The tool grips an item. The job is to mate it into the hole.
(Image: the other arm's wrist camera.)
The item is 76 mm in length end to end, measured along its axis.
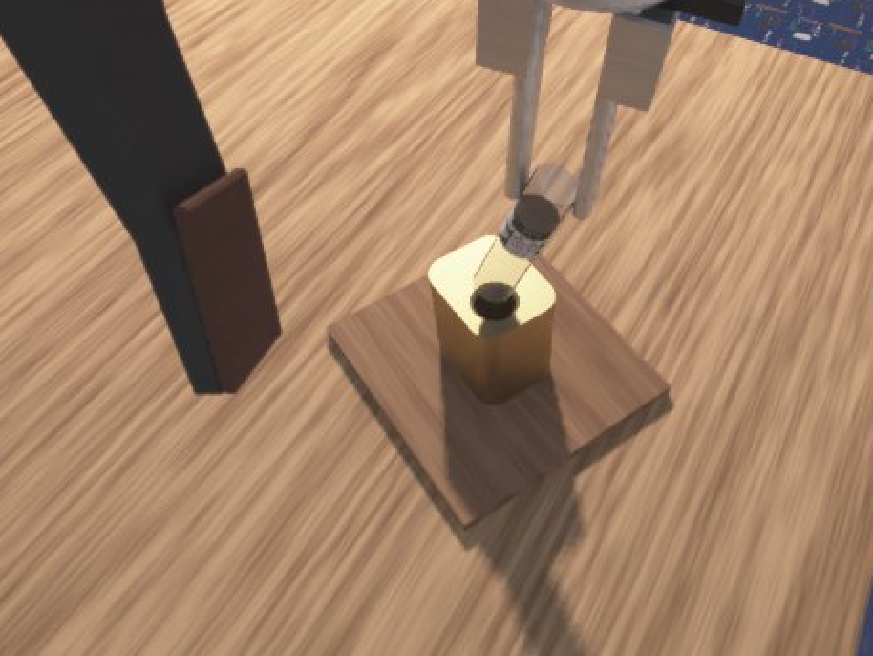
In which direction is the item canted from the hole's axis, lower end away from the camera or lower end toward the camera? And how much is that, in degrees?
Away, 7 deg
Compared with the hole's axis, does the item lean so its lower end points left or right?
Left
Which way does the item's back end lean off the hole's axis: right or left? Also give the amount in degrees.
Right, 20 deg
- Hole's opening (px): (494, 301)
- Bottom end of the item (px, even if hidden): (491, 285)
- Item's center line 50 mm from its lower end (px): (531, 223)
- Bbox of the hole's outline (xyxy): [473, 284, 515, 318]
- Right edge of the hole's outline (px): (515, 300)
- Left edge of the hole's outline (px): (473, 301)
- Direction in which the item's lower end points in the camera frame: [-0.37, 0.45, 0.81]
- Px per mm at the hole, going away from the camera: 1.6
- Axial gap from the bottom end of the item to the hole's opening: 10 mm
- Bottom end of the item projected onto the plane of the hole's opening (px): (492, 299)
